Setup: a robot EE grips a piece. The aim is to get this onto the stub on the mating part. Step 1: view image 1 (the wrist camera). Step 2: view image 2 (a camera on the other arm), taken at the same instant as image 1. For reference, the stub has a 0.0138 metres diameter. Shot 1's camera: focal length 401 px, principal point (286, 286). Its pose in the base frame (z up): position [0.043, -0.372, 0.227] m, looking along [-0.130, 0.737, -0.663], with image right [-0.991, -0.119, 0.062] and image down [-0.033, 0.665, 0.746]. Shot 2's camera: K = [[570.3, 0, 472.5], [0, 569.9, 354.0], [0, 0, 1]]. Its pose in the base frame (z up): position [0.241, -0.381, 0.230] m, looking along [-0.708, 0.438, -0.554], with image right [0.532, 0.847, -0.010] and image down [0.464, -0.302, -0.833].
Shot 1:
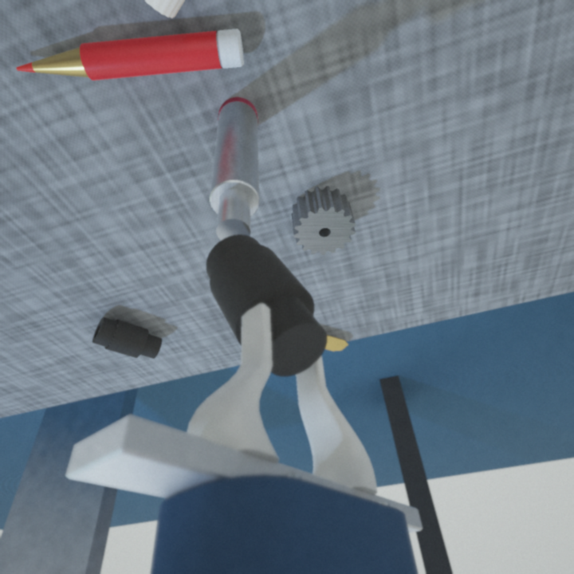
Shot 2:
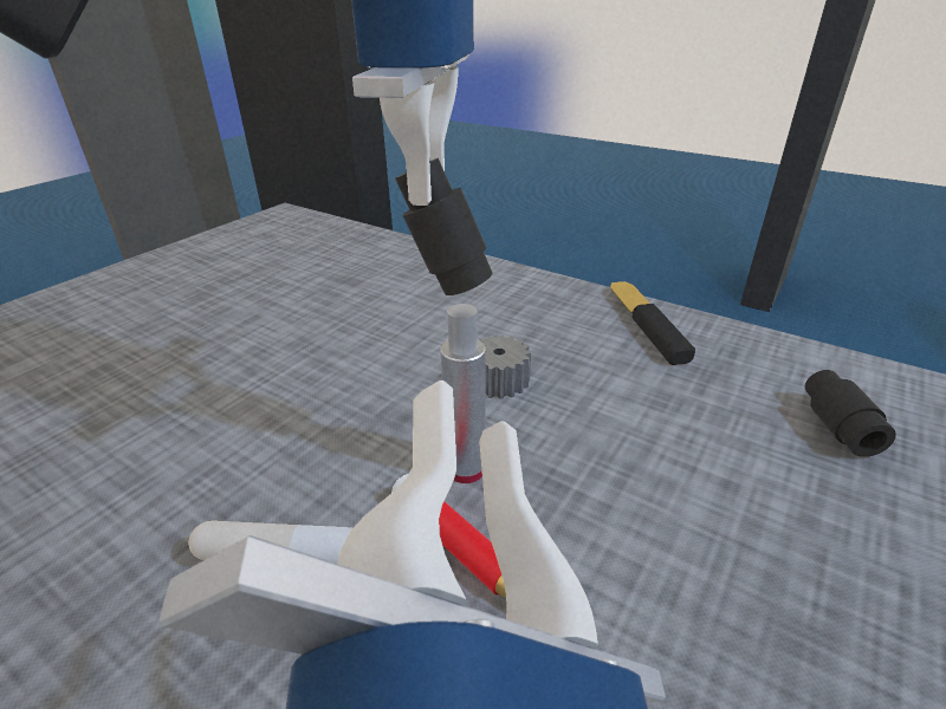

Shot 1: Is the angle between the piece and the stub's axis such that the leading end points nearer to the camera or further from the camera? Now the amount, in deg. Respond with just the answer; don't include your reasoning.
further, 15°

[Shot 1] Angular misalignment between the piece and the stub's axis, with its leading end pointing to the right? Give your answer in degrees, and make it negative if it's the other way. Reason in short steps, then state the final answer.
Leading end at (235, 261)
50 mm back along its center line: (291, 341)
If it were straight, that would be at (231, 375)
The difference has a component of 57.0 px to the right
At about 3.27 px/mm, that's 57.0 / 3.27 = 17.4 mm
Its rear end leans asin(17.4 / 50) = 20° that way, so its leading end points to the left
So: -20

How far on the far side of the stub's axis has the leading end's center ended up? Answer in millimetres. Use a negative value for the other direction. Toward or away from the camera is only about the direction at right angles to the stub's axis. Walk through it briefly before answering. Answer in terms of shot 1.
Shot 1: leading end at (235, 261), stub at (233, 232)
Shot 2: leading end at (468, 283), stub at (462, 310)
Let g be the gap along the axis, d the offset away from shot 1's camera, and s the offset to the right in shot 1
s ≈ 1.1 mm
In shot 1 it looks 11.4 mm out along the axis: 0.65 g + 0.76 d = 11.4
In shot 2 it looks 3.2 mm across the axis (right is positive): 0.86 d - 0.5 s = 3.2
Solving: g = 12.4 mm, d = 4.4 mm
So: 4.4
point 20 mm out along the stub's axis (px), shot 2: (461, 271)
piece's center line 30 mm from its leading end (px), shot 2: (440, 221)
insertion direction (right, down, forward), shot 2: [0.01, 0.83, 0.55]
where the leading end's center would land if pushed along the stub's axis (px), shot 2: (468, 307)
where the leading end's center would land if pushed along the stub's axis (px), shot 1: (236, 240)

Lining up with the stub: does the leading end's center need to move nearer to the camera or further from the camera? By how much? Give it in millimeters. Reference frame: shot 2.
nearer, 3.2 mm

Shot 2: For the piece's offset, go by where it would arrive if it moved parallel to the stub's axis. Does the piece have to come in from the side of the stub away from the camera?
Yes
